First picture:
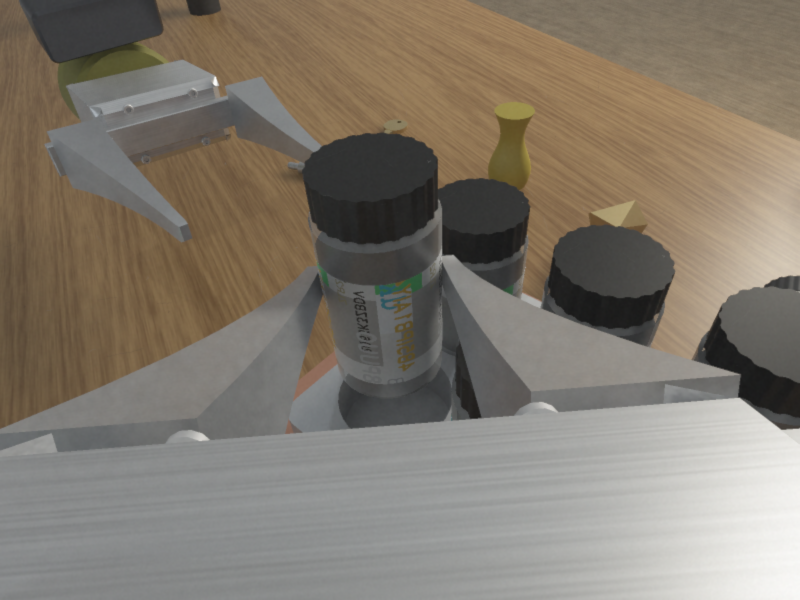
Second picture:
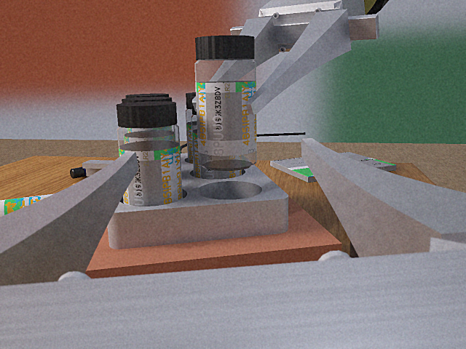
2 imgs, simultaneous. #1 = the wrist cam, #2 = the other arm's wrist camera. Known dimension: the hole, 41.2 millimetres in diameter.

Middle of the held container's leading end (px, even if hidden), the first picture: x=389, y=359
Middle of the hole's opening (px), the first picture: x=395, y=394
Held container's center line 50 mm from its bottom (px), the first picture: x=378, y=242
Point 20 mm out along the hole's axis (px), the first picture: x=391, y=357
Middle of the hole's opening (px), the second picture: x=229, y=189
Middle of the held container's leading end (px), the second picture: x=227, y=164
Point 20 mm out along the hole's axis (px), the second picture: x=228, y=158
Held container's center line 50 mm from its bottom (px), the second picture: x=225, y=81
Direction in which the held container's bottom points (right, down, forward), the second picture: [0.02, 0.97, 0.25]
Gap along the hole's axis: 16.6 mm
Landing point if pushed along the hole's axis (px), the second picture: x=228, y=190
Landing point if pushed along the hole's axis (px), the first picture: x=393, y=389
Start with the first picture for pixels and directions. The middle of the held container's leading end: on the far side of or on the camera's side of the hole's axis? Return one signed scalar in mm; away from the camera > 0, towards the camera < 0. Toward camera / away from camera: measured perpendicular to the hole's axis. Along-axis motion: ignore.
2.3
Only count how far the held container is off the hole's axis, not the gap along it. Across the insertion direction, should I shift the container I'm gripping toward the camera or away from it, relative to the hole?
I should shift it toward the camera.
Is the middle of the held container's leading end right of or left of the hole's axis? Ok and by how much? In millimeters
Left, 0.6 mm
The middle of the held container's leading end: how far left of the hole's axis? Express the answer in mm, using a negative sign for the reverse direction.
0.6
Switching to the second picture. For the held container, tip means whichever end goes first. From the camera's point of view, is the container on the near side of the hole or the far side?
The near side.
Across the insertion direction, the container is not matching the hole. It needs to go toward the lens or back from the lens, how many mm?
Back from the lens, 2.2 mm.
